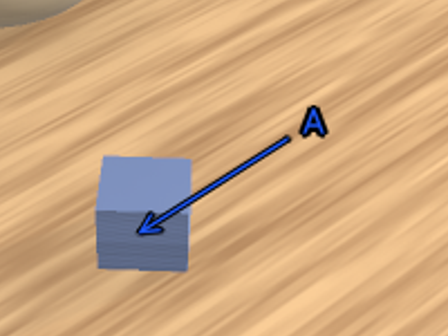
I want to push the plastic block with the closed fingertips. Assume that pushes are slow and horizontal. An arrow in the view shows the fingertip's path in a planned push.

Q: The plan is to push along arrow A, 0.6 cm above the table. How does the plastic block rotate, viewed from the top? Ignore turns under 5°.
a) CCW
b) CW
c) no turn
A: b
